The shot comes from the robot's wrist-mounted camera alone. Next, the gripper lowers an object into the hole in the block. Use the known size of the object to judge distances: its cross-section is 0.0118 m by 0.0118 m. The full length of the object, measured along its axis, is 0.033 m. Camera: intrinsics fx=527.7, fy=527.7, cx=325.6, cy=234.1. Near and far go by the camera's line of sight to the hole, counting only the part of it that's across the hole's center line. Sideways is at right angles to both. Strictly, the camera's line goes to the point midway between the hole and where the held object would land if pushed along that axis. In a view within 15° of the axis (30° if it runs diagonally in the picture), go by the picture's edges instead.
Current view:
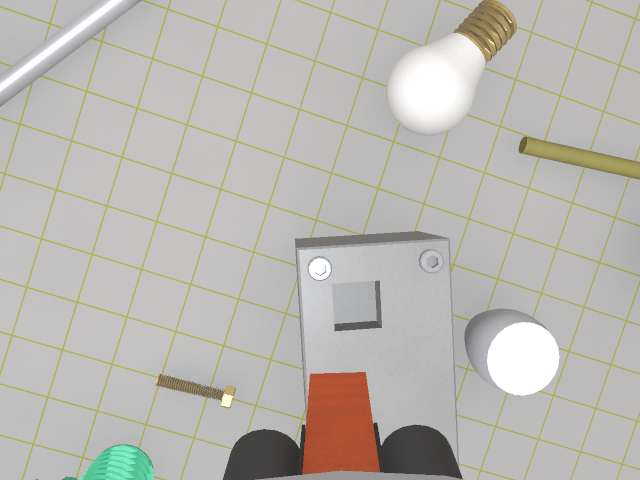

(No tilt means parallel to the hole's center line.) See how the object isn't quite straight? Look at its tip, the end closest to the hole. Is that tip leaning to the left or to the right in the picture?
Right

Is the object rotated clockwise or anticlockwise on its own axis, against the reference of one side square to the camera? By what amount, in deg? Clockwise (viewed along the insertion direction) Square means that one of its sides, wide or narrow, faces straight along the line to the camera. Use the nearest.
0°

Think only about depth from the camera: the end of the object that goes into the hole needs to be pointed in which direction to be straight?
Away from the camera

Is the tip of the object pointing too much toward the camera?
Yes

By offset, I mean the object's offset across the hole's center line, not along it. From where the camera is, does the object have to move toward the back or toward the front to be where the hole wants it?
front

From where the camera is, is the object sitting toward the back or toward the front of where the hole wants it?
back

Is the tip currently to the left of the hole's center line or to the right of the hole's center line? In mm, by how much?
Left, 12.4 mm

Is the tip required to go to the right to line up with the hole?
Yes
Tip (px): (338, 398)
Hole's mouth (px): (357, 305)
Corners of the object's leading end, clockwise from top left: (309, 373), (365, 371), (366, 422), (312, 423)
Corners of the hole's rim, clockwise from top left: (331, 283), (379, 280), (382, 327), (334, 331)
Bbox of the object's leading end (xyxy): [309, 371, 366, 423]
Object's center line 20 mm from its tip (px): (340, 456)
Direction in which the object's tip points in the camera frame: [0.01, -0.21, 0.98]
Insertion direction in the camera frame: [-0.07, -0.06, 1.00]
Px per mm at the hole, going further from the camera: 3.8
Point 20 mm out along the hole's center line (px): (369, 323)

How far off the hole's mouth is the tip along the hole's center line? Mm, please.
Unclear from nearly end-on: roughly 18 to 33 mm. A side view would settle it.
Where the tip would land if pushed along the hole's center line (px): (329, 364)
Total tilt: 10°
